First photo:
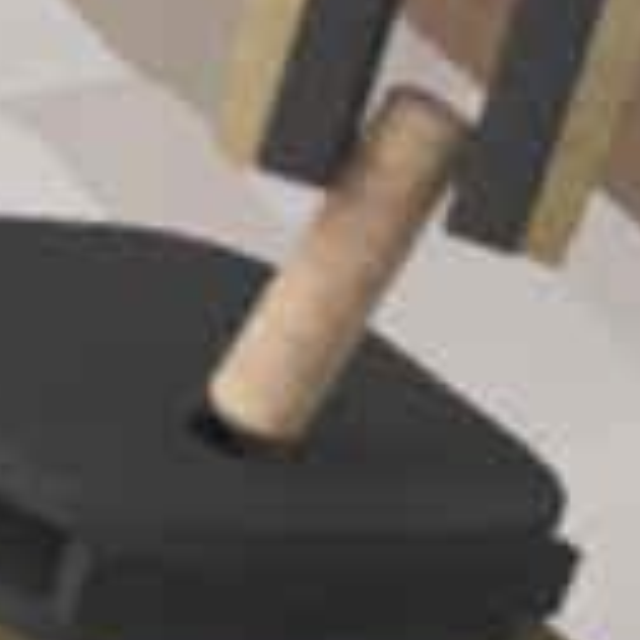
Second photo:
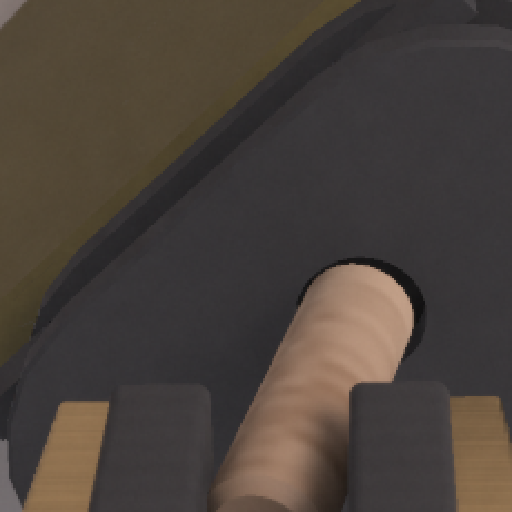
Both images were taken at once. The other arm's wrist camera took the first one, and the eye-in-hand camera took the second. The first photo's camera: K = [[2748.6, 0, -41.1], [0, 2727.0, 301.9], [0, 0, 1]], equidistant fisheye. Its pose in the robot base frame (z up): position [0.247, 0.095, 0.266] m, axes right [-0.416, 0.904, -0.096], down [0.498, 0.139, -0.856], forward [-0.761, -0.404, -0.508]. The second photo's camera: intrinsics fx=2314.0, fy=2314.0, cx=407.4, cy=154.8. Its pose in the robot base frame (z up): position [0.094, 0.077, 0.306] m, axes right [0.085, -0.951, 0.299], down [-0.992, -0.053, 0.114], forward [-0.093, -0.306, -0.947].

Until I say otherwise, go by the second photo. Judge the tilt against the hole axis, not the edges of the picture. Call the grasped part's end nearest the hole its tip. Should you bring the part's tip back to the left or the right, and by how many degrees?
The left, 12°
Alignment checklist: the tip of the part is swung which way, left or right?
right
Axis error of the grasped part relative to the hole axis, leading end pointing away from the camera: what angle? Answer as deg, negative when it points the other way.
-2
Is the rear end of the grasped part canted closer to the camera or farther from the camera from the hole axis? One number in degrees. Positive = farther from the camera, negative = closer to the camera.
2
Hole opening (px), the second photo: [360, 317]
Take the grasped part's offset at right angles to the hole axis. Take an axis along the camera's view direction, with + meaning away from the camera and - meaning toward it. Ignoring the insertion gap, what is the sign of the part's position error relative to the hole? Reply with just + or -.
-
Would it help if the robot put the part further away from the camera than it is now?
Yes
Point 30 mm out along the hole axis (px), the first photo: [351, 115]
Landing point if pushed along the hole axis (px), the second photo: [361, 293]
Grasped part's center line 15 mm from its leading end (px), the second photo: [316, 408]
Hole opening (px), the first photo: [245, 438]
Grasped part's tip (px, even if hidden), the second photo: [361, 308]
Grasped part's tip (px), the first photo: [250, 419]
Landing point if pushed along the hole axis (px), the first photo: [241, 445]
